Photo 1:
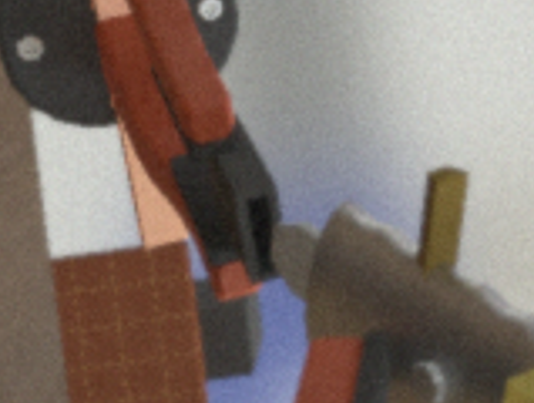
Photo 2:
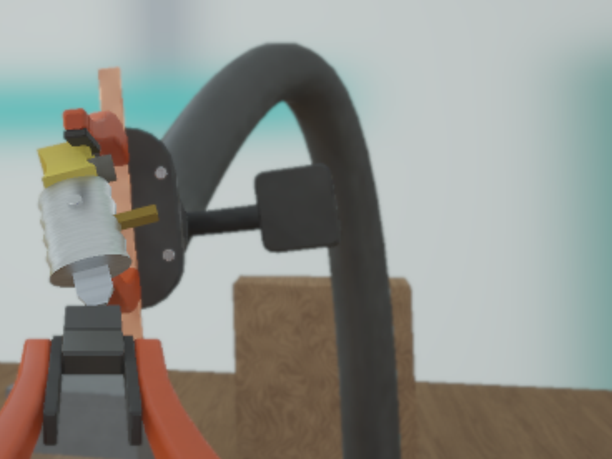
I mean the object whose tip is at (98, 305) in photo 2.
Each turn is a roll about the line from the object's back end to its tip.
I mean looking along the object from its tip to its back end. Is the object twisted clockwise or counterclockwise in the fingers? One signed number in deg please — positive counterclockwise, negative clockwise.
13
